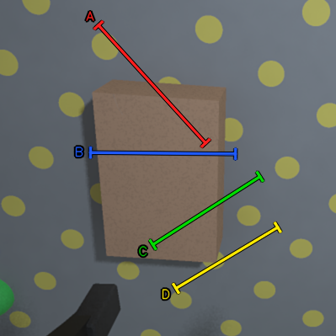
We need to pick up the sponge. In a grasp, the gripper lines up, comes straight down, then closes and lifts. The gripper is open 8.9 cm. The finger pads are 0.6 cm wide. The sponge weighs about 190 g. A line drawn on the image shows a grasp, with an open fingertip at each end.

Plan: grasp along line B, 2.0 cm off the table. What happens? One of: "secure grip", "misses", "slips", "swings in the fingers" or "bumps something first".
secure grip
